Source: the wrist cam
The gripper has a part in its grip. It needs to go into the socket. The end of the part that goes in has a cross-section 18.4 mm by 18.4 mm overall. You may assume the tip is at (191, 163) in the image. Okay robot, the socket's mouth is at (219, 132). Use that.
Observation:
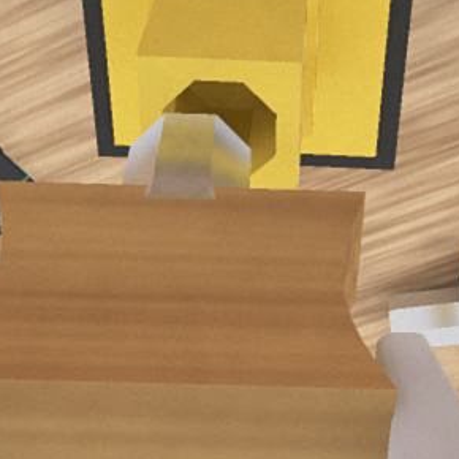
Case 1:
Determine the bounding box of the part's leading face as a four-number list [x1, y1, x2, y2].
[139, 113, 244, 210]

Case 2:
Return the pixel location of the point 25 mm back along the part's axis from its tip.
(181, 242)

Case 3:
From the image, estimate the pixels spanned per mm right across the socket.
5.9

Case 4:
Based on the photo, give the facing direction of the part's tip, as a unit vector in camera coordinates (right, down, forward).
[0.00, -0.59, 0.81]

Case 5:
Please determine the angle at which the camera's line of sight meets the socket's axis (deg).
31.2

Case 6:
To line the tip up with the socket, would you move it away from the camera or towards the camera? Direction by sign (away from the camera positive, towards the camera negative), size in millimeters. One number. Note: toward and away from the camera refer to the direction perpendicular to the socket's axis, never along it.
3.4

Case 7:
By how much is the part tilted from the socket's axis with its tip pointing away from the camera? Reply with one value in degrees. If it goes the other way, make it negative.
7.3

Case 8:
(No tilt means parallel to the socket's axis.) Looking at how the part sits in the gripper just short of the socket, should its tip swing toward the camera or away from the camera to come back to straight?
Its tip should swing 7.3° toward the camera.

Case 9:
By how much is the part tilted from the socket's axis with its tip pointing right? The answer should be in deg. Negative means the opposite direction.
-2.2

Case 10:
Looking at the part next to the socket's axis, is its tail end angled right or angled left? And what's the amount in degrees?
2.2 degrees right

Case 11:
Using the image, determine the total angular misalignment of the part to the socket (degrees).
7.6
